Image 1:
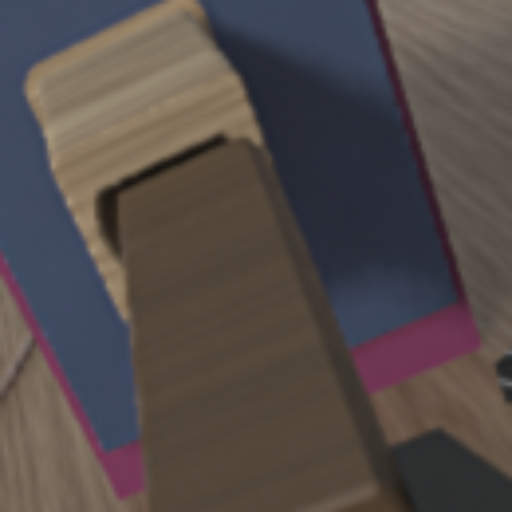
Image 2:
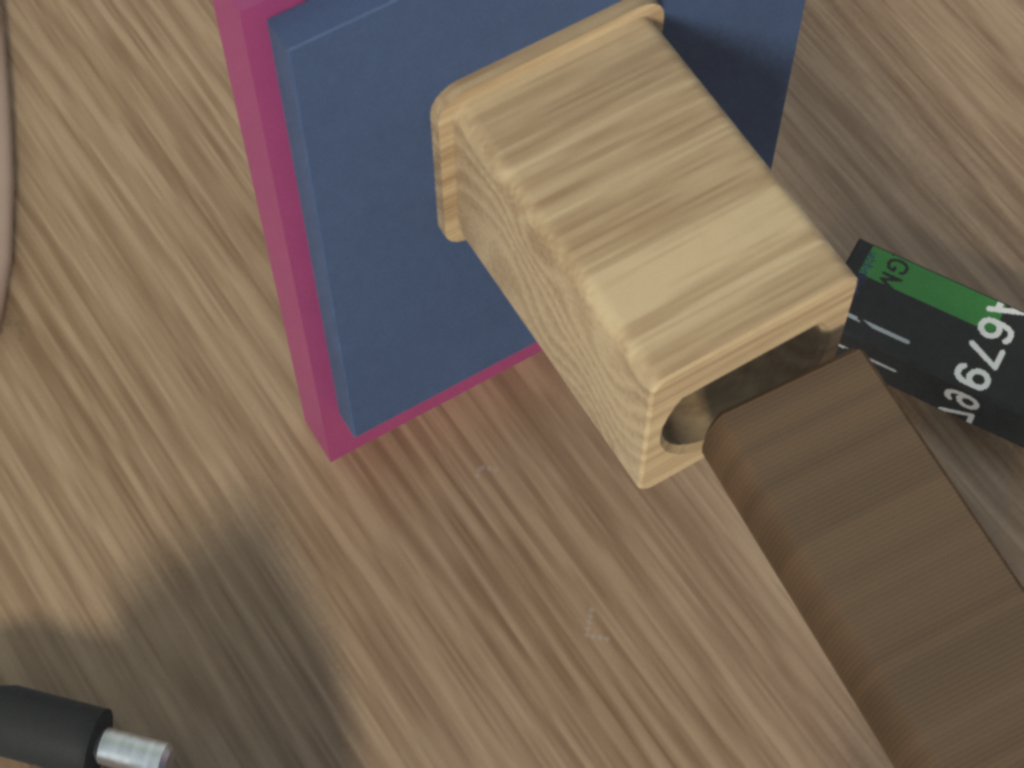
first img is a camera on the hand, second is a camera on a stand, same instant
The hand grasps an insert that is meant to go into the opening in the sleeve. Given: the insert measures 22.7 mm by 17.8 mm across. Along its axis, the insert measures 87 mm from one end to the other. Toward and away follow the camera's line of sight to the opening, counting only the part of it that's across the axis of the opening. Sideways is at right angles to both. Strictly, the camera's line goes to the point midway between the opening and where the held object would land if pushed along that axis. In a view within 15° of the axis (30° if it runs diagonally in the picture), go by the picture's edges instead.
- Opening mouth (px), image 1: (179, 205)
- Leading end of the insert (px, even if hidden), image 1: (198, 203)
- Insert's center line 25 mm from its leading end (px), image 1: (216, 275)
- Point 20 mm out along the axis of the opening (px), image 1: (200, 255)
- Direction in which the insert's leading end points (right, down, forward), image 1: [0.00, -0.55, 0.83]
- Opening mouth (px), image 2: (745, 389)
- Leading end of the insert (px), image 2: (782, 401)
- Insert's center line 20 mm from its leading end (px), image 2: (870, 539)
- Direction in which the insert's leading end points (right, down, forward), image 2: [-0.45, -0.79, 0.41]
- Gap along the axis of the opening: 0.39 cm
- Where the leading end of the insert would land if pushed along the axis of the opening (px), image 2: (763, 377)
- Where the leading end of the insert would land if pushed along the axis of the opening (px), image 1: (193, 194)
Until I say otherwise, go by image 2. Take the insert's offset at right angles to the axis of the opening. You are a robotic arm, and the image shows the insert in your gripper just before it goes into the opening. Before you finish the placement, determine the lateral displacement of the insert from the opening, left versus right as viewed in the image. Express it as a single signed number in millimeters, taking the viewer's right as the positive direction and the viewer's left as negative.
+2.6 mm
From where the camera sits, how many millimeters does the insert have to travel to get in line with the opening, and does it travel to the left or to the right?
2.6 mm, to the left
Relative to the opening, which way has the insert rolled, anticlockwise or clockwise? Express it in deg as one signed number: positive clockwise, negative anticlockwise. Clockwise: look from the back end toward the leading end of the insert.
-1
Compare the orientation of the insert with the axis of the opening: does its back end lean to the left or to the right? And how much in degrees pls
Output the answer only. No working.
4 degrees left
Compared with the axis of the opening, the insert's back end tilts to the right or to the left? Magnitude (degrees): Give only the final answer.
4 degrees left
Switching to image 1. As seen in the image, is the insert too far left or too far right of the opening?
Too far right
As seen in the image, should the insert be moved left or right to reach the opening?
Left
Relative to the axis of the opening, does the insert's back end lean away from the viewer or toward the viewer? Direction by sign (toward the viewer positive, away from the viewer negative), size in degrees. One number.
0
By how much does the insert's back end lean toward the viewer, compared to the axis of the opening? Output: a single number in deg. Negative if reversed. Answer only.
0
